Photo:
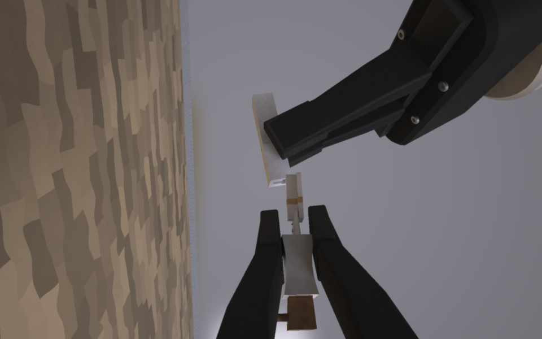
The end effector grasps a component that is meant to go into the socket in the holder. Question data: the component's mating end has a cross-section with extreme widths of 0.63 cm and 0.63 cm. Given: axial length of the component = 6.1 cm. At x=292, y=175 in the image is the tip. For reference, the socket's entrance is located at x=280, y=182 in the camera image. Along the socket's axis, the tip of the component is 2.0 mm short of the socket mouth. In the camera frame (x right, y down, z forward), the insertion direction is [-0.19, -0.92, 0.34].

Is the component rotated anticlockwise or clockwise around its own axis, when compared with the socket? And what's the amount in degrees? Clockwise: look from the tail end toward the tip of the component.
Can't tell exactly from this view: probably between 12° clockwise and 20° anticlockwise. I'd look again from closer, or from another side.

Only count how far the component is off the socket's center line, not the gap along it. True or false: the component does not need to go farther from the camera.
False

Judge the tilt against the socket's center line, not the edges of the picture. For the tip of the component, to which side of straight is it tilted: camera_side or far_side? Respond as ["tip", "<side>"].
["tip", "far_side"]

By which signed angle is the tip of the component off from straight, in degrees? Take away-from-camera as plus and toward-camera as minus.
+7°

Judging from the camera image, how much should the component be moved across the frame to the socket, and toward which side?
6 mm toward the left

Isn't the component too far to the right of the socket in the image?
Yes

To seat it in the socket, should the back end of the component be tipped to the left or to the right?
right

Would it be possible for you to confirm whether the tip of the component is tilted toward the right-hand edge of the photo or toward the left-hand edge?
It is tilted toward the right-hand edge.
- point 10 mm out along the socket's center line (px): x=284, y=202
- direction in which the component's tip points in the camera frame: [-0.03, -0.90, 0.43]
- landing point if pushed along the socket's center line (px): x=291, y=171
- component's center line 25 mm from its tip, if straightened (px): x=305, y=232
